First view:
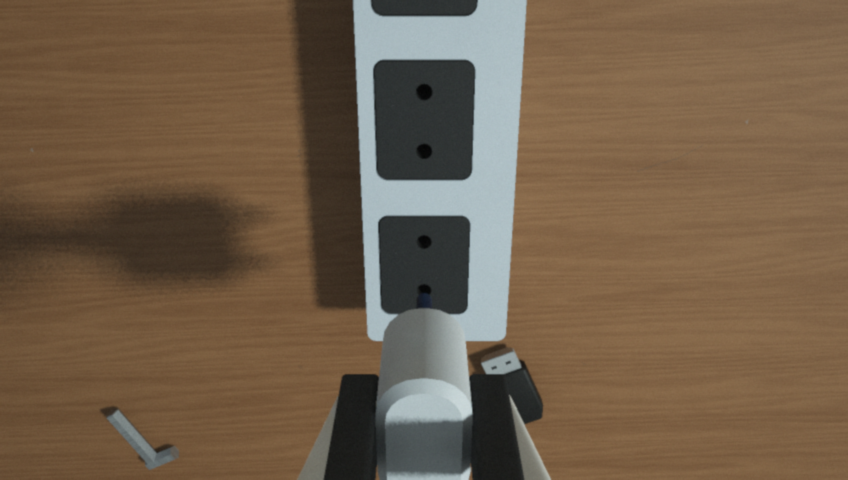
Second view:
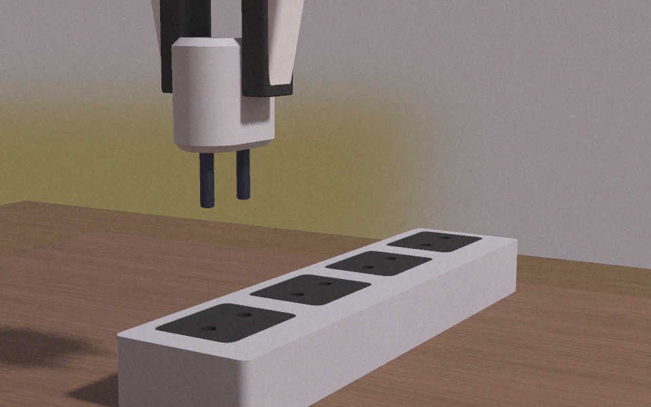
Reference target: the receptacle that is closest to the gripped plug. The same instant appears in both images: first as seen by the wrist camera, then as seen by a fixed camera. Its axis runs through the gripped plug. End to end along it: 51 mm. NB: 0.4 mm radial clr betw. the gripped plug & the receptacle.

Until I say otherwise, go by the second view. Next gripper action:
It's lined up and straight, so guide it straight in.
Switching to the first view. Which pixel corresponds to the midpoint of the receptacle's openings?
(424, 266)
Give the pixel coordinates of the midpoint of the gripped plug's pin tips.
(424, 326)
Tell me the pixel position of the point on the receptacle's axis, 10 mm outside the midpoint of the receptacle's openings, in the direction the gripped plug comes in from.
(424, 280)
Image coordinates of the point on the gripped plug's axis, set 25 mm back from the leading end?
(424, 379)
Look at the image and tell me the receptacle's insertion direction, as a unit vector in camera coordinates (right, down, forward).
[0.00, -0.43, 0.90]
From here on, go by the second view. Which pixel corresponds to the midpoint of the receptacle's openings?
(226, 321)
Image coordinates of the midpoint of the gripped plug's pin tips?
(225, 203)
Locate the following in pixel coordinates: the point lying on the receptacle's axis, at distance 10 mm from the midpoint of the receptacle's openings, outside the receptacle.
(226, 291)
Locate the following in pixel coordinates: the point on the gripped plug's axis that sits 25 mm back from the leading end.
(224, 123)
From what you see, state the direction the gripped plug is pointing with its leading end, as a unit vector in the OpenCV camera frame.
[0.00, 0.99, 0.16]
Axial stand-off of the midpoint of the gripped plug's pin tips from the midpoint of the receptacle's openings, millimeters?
38.4 mm
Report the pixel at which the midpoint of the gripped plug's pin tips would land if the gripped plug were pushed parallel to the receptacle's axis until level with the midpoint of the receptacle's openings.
(227, 321)
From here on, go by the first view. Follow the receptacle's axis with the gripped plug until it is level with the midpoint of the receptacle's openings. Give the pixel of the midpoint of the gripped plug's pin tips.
(424, 265)
